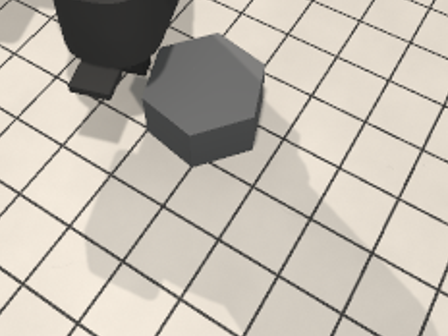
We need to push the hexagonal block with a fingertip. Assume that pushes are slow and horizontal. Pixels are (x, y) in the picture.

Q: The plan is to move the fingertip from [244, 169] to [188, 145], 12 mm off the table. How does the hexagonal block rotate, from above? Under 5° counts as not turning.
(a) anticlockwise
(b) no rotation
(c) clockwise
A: c
